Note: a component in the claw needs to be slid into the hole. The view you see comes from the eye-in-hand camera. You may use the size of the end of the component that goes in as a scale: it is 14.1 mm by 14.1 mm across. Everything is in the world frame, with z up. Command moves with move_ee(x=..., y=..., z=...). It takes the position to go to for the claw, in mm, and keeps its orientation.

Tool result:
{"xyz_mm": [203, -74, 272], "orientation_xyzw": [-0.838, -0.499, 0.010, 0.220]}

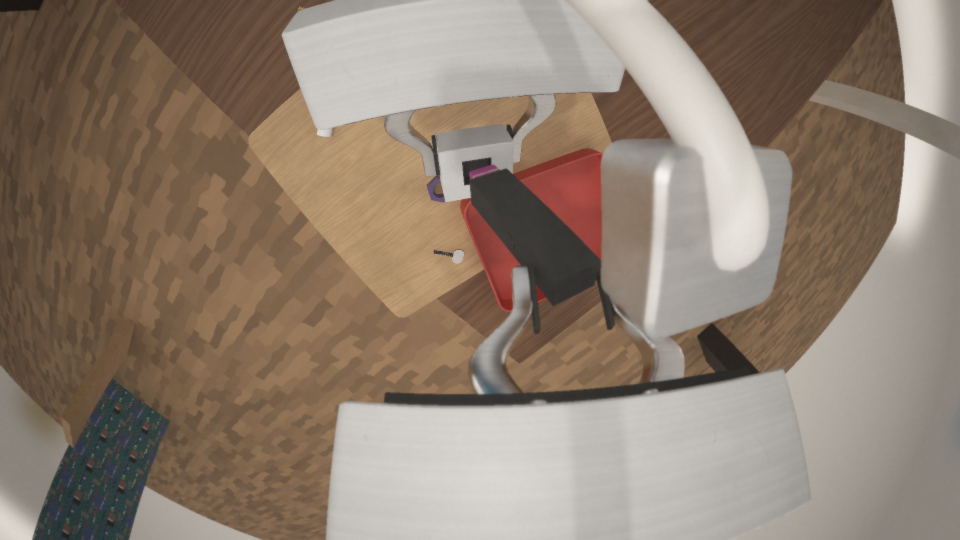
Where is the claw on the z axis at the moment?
272 mm
